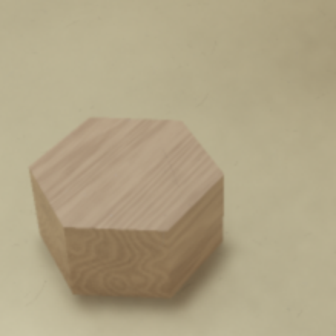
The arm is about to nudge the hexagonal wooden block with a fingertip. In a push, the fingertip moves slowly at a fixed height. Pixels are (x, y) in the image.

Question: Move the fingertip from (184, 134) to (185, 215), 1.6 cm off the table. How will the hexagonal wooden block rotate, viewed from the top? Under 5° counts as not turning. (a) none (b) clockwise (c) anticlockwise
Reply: b
